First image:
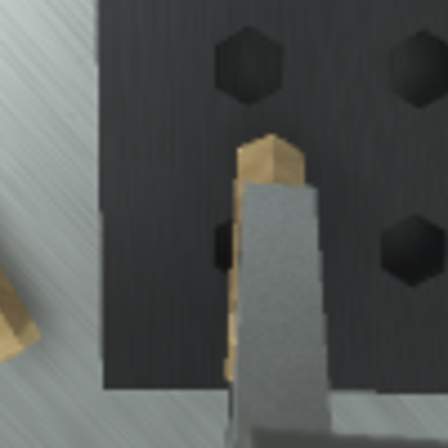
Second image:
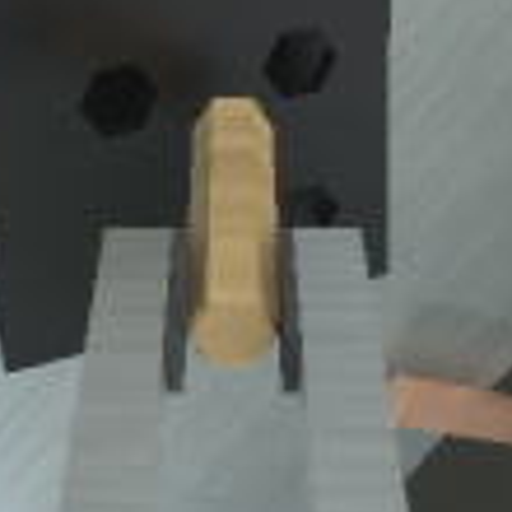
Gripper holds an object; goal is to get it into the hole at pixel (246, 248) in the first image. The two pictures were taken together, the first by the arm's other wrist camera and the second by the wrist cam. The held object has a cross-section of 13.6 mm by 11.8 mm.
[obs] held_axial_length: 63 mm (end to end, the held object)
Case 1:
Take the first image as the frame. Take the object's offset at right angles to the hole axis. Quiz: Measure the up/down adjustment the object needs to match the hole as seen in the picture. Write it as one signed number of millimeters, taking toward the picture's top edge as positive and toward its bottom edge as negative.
-17 mm
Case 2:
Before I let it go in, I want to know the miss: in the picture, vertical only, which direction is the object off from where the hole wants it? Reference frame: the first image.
Up
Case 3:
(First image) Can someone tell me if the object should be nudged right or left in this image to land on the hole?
It should be nudged left.
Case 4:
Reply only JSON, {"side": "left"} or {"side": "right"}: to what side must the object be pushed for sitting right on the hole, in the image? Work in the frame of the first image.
{"side": "left"}
